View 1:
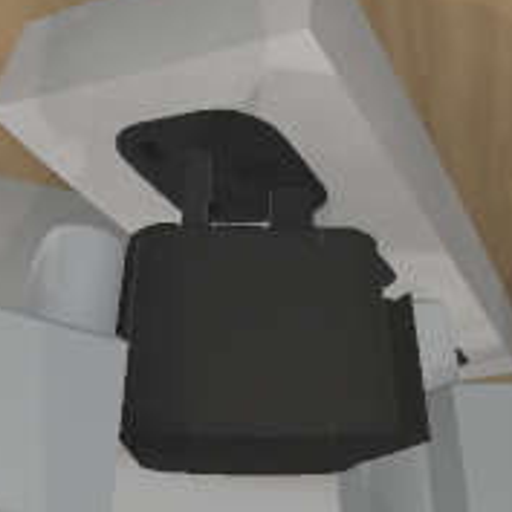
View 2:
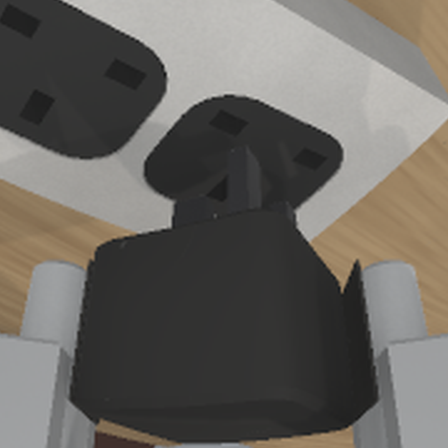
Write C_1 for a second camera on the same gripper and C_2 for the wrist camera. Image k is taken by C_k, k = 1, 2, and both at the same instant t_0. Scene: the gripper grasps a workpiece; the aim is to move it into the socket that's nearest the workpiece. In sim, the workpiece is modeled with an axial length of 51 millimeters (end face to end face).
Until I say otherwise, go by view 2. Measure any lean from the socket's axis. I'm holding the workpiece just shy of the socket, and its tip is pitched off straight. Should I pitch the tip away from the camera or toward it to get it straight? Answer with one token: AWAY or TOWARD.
AWAY
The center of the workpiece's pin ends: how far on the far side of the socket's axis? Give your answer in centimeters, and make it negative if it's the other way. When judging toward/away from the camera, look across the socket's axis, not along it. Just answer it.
0.3
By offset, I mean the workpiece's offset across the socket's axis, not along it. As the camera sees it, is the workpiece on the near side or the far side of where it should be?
the far side
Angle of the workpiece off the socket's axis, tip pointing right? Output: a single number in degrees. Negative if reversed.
5
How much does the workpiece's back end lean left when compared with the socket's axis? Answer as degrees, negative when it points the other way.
5
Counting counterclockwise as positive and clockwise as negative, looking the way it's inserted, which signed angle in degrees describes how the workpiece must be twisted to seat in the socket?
30°
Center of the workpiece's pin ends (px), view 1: (250, 193)
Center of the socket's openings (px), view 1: (223, 176)
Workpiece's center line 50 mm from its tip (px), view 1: (249, 454)
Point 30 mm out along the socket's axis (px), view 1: (196, 318)
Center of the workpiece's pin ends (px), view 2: (224, 194)
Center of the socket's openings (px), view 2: (244, 169)
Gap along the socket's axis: 0.4 cm
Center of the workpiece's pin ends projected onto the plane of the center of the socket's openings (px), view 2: (222, 181)
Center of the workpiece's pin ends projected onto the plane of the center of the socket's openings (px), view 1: (253, 176)
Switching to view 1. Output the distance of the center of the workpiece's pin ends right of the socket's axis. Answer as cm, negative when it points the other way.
0.6
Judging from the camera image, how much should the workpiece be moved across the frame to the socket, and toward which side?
6 mm toward the left
